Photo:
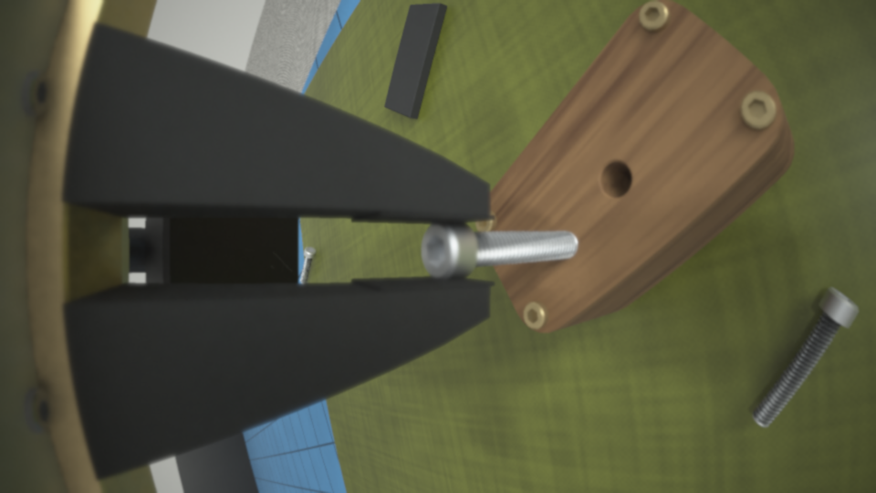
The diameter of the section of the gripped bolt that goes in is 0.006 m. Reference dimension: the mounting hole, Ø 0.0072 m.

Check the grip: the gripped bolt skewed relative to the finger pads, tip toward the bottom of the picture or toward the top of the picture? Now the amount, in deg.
up, 2°

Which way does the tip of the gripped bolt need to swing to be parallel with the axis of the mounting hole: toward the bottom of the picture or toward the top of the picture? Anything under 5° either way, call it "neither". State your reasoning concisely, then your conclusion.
Tip at (567, 244)
30 mm back along its center line: (458, 250)
If it were straight, that would be at (458, 250)
The difference has a component of 0.0 px toward the top of the picture
At about 6.13 px/mm, that's 0.0 / 6.13 = 0.0 mm
Its rear end leans asin(0.0 / 30) = 0° that way
Final answer: neither

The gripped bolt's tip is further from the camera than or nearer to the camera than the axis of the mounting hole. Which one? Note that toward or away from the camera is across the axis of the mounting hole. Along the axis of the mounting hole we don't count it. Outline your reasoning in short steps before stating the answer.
Tip at (567, 244), mounting hole at (615, 179)
Gap along the axis ≈ 0.2 mm
Pushed straight in, it lands at (567, 244)
Its miss has a component of 44.5 px further from the camera
Scale that way ≈ 4.06 px/mm
Offset = 44.5 / 4.06 = 11.0 mm
Final answer: further

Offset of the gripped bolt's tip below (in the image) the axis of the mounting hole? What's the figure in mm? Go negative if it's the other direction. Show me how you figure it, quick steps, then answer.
Tip at (567, 244), mounting hole at (615, 179)
Gap along the axis ≈ 0.2 mm
Pushed straight in, it lands at (567, 244)
Its miss has a component of 68.4 px toward the bottom of the picture
Scale that way ≈ 4.9 px/mm
Offset = 68.4 / 4.9 = 14.0 mm
Final answer: 14.0
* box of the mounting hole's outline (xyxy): [599, 161, 630, 197]
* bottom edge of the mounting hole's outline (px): (614, 197)
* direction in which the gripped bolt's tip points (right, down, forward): [0.81, -0.03, 0.59]
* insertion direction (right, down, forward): [0.81, -0.03, 0.59]
